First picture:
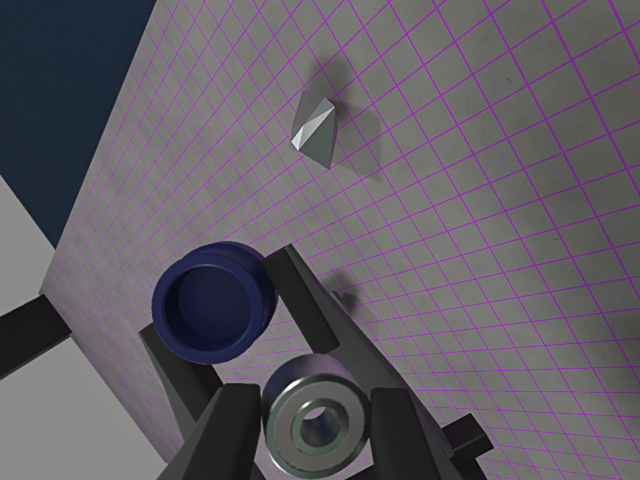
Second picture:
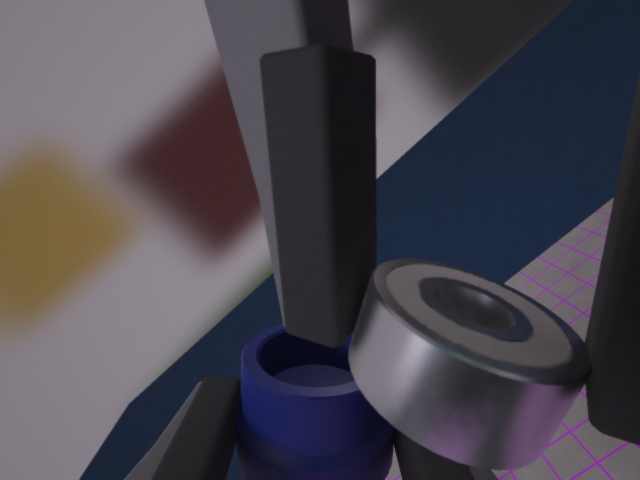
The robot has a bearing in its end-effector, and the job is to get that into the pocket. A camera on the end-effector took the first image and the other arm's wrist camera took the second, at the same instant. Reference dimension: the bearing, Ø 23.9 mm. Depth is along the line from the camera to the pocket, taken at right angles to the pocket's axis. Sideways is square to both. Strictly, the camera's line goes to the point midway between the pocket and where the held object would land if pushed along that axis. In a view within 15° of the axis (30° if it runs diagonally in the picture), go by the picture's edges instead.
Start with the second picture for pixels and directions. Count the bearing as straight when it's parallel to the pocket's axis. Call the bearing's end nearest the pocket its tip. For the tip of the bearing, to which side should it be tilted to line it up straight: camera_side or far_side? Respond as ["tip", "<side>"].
["tip", "camera_side"]

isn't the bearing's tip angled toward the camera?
no

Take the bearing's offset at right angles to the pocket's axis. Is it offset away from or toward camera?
Toward

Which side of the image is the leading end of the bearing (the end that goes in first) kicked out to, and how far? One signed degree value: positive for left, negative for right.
13°

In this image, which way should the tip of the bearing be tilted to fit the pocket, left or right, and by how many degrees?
Right, 13 degrees

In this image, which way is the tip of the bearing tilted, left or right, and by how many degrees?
Left, 13 degrees

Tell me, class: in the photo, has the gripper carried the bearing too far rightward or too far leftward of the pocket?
It has carried it too far rightward.

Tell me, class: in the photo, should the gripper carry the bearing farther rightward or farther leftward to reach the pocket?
It should carry it farther leftward.
